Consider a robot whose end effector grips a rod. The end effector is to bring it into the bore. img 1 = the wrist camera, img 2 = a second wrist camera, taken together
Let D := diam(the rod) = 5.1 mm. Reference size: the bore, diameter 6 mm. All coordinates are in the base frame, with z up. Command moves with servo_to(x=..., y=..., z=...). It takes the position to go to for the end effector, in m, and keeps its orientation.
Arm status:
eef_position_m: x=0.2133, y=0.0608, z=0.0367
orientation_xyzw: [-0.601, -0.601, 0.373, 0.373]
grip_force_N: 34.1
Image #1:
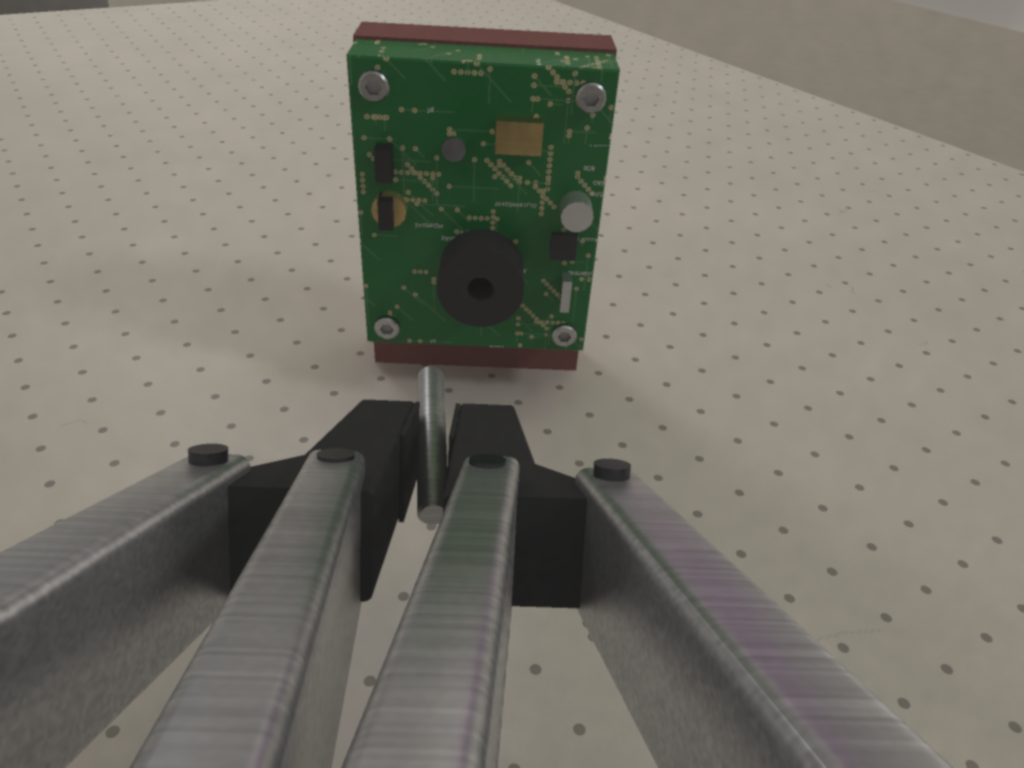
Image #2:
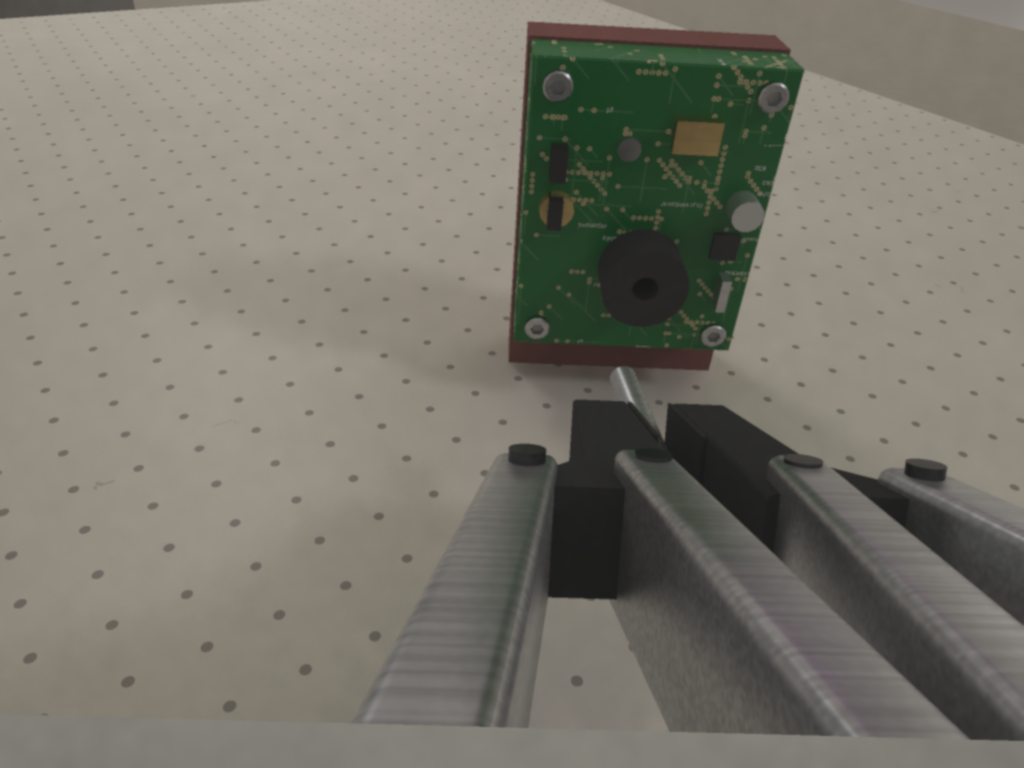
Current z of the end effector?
0.0367 m

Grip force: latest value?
34.1 N
